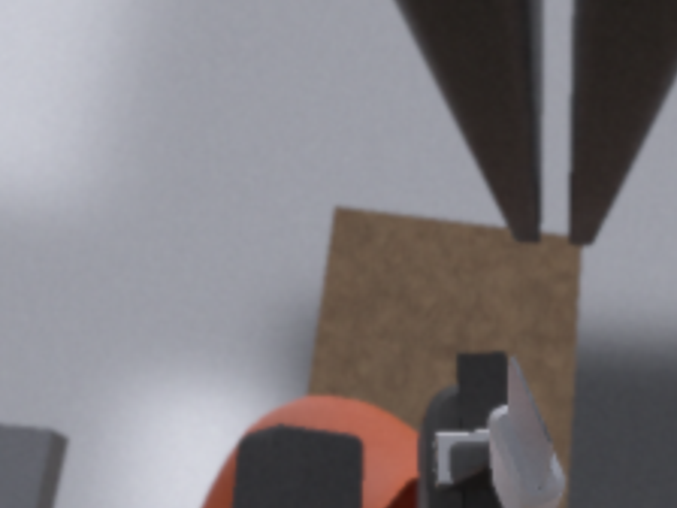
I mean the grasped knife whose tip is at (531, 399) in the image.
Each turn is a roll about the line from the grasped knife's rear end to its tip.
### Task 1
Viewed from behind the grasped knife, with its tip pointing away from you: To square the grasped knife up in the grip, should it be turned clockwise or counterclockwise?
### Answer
Counterclockwise
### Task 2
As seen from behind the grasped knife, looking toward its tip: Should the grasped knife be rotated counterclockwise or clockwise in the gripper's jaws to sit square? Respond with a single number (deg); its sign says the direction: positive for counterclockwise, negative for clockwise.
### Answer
20
